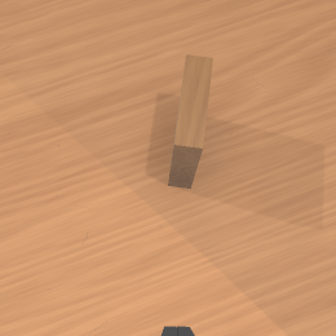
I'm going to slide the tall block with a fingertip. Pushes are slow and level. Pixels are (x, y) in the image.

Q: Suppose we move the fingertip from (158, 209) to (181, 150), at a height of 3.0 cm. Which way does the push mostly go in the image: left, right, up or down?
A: up

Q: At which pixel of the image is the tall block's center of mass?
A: (188, 127)

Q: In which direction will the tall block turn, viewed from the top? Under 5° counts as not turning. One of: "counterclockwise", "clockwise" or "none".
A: none
